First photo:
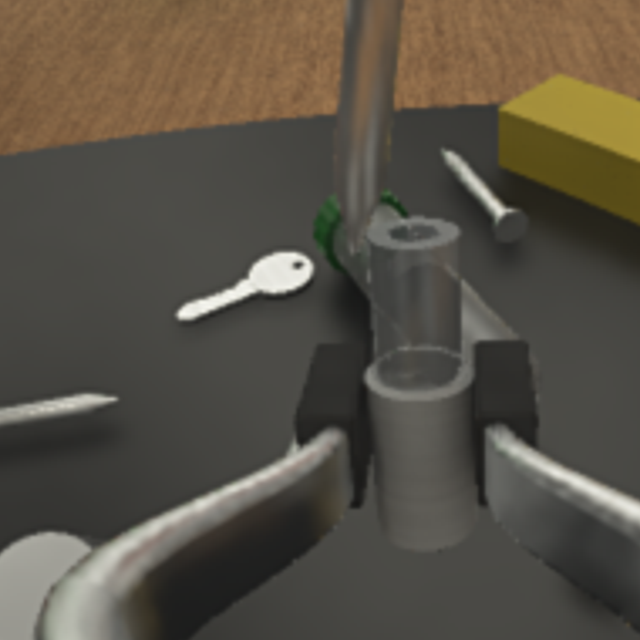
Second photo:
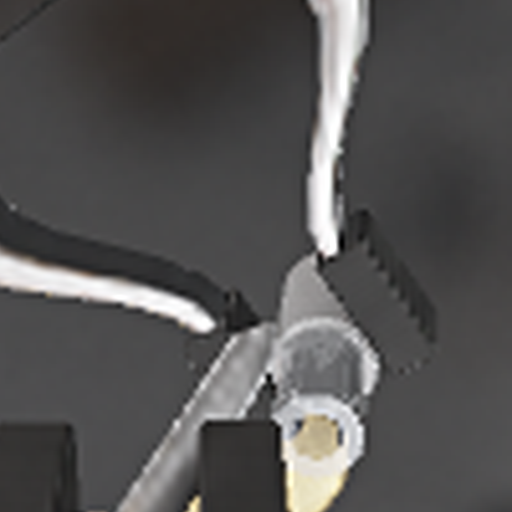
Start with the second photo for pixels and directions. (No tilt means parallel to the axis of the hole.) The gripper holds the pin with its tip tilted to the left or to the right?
The tip is tilted to the right.

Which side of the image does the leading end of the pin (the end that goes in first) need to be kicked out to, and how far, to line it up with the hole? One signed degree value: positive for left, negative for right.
10°

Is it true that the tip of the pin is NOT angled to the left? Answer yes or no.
yes

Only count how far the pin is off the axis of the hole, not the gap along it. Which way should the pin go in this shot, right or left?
It should go right.

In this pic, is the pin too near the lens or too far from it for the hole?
Too near

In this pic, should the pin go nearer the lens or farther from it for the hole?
Farther
